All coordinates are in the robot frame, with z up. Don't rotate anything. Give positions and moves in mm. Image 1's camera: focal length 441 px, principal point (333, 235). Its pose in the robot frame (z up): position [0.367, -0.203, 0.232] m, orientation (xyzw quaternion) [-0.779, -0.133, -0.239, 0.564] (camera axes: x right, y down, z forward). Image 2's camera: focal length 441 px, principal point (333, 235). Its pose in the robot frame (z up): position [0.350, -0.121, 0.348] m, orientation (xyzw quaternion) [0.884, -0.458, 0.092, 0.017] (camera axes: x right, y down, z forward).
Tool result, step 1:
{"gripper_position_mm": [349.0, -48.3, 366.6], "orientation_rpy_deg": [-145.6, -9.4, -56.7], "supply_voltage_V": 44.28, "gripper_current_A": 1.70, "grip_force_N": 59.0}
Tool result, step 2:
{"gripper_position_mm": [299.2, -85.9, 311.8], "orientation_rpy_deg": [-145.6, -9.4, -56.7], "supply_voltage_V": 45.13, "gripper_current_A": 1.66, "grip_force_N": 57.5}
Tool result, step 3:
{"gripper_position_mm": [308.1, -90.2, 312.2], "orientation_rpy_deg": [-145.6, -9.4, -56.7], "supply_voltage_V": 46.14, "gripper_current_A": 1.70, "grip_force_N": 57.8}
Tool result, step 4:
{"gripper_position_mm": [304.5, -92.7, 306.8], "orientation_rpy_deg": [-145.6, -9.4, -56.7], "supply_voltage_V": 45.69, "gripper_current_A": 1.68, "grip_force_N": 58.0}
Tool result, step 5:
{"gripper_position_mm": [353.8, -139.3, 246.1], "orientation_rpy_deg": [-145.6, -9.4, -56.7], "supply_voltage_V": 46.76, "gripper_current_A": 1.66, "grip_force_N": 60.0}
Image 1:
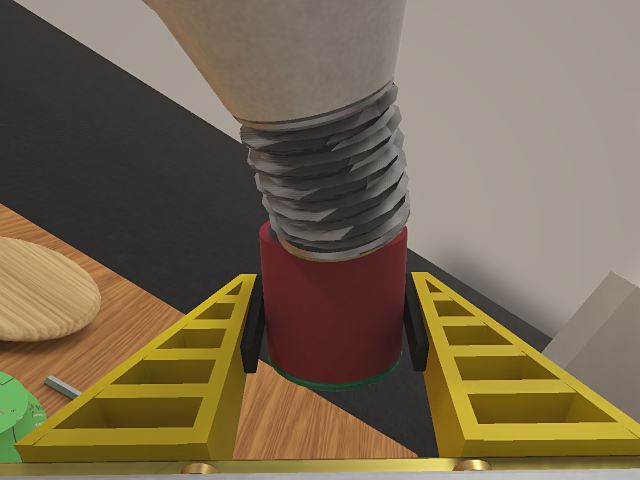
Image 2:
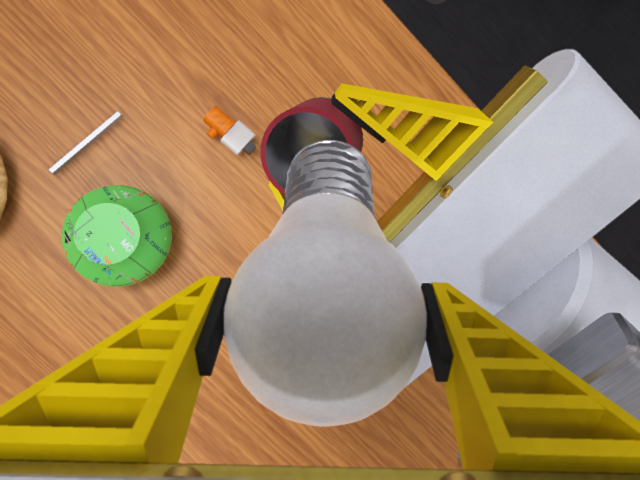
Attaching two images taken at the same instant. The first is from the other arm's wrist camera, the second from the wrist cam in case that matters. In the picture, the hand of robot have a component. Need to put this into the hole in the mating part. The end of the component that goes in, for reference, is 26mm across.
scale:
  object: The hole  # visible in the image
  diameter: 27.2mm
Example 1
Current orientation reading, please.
[-145.6, -9.4, -56.7]
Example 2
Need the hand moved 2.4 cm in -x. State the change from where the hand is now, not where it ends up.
[-24.0, 0.0, 0.0]
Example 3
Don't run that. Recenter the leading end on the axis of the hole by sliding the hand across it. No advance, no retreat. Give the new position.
[352.7, -130.4, 245.4]
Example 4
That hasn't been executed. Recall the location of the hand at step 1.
[349.0, -48.3, 366.6]
